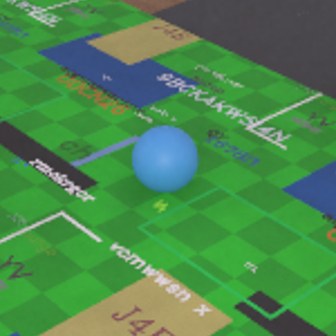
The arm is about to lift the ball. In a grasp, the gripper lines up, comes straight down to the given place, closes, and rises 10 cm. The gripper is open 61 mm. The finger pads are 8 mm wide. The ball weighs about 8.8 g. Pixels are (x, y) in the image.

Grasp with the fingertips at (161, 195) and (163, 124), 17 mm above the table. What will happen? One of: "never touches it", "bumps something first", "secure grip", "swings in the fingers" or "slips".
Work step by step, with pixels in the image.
Way in: clear.
The fingers overlap it by 13 mm from their tips.
Width at the pads: 29 mm
Once gripped, the pads press on it about 10° from head-on.
Weight: about 8.8 g
Center of mass: (165, 159), 1 mm horizontally from the middle of where it's gripped
The pads can hold that.
Answer: secure grip
